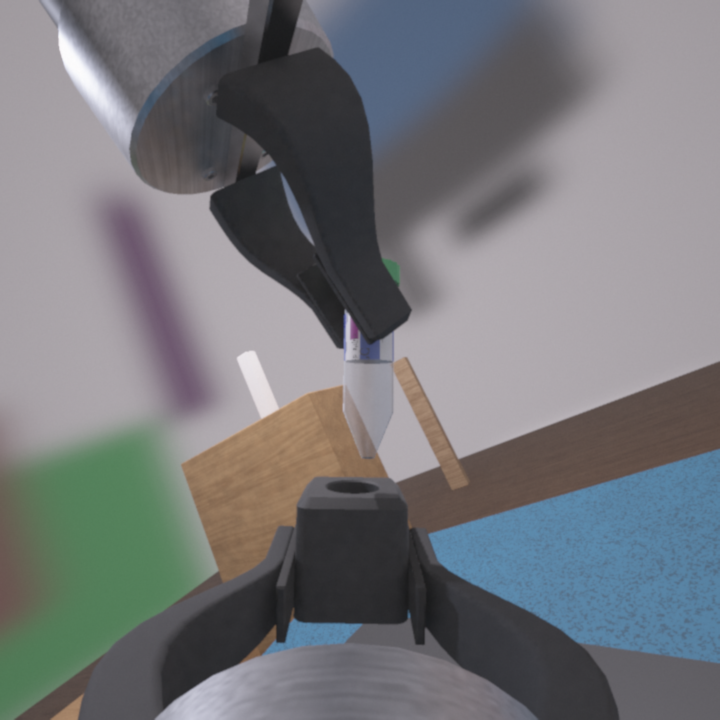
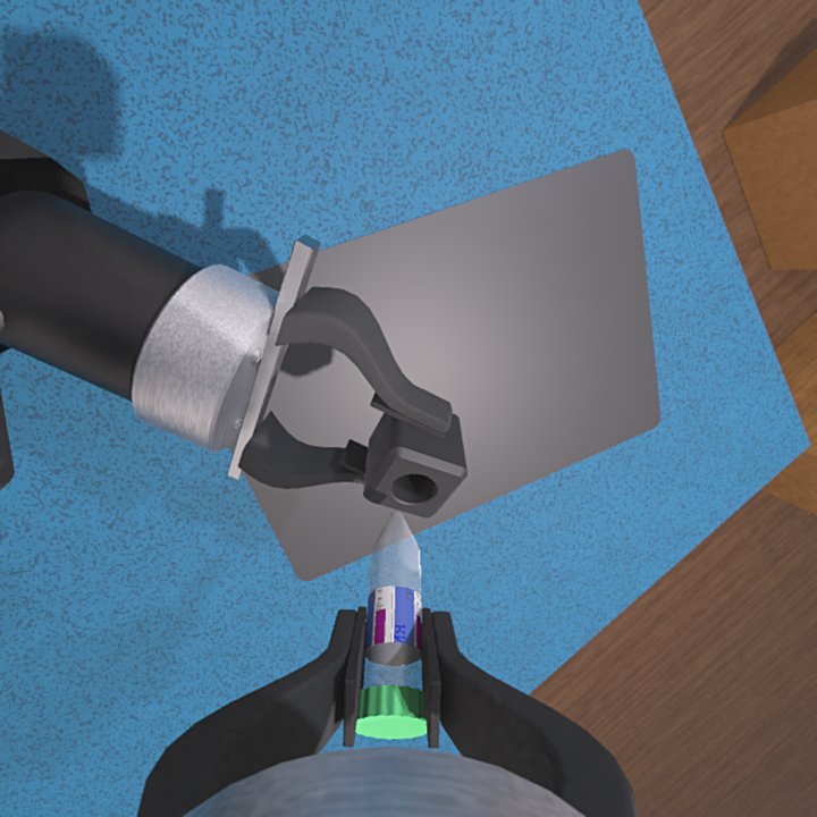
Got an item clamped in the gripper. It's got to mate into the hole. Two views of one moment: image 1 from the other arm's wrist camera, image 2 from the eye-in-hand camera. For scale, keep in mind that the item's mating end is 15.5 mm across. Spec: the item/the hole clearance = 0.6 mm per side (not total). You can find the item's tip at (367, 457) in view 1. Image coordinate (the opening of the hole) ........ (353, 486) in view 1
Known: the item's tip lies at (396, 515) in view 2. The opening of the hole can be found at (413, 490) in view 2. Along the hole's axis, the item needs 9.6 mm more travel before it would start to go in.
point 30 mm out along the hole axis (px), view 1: (354, 390)
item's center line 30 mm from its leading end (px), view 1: (368, 359)
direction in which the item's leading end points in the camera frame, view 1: [-0.01, 0.99, -0.11]
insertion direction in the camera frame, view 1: [-0.01, 0.99, -0.11]
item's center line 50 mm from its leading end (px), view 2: (392, 680)
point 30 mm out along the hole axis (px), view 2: (415, 567)
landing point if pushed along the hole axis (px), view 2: (397, 493)
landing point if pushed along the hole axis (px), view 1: (367, 490)
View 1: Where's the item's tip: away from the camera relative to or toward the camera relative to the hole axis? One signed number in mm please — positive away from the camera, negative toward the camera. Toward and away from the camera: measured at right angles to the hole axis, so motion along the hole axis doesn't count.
-5
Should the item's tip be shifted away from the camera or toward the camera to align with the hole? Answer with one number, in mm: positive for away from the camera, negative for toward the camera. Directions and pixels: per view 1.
5
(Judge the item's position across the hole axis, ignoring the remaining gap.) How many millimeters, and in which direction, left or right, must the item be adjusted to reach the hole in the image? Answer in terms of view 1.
4 mm, left
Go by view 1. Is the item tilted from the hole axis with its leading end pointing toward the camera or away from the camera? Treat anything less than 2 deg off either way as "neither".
neither
